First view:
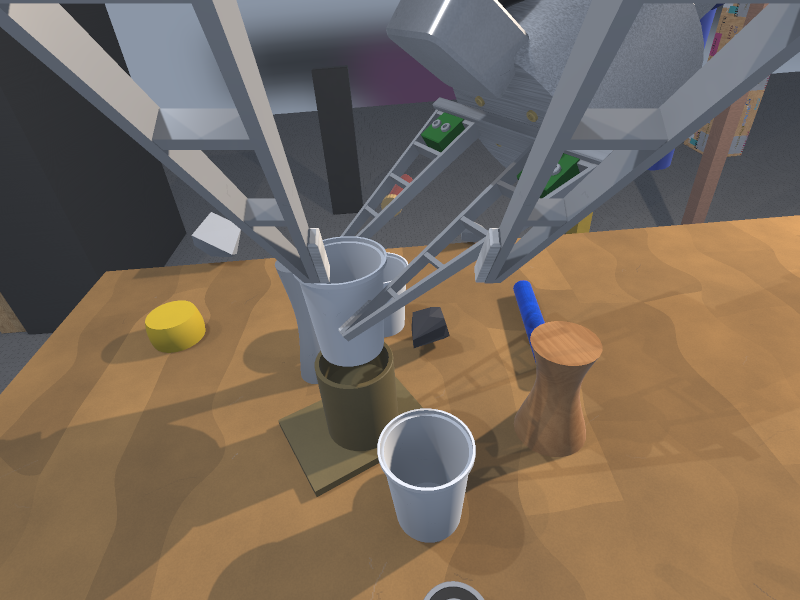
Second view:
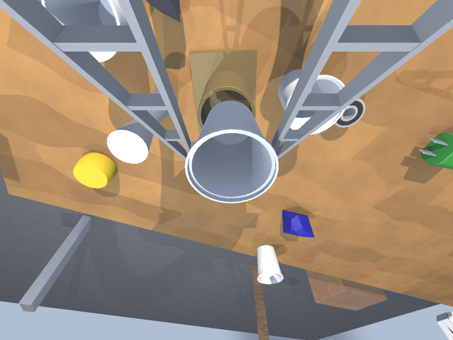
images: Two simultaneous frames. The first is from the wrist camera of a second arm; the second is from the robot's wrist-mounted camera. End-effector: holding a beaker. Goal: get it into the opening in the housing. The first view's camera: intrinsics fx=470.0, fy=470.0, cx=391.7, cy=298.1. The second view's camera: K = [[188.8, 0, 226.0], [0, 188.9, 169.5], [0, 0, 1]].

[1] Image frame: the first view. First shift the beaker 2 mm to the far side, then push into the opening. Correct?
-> Yes. It's already straight, so go ahead.
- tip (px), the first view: [352, 344]
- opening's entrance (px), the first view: [353, 359]
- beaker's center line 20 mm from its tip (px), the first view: [347, 311]
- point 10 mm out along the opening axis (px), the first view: [351, 343]
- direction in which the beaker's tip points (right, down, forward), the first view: [0.07, 0.82, 0.57]
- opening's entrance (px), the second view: [226, 116]
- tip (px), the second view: [230, 124]
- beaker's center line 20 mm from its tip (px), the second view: [230, 140]
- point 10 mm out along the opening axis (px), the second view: [226, 123]
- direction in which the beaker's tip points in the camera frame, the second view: [0.00, -0.62, 0.79]
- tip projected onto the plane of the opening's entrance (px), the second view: [230, 117]
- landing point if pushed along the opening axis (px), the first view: [355, 362]
